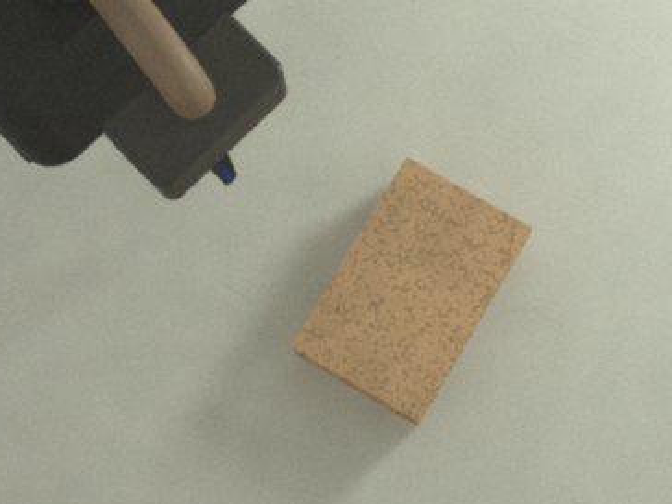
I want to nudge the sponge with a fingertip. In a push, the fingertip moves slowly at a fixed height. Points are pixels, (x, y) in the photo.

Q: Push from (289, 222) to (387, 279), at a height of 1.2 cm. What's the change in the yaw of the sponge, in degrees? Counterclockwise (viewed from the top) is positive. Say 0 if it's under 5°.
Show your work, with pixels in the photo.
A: In the photo, it goes mostly right.
The center of mass is at (412, 292).
The push's line passes through the center of mass.
Pushing right, through the center of mass, slides it with almost no turn.
Answer: 0
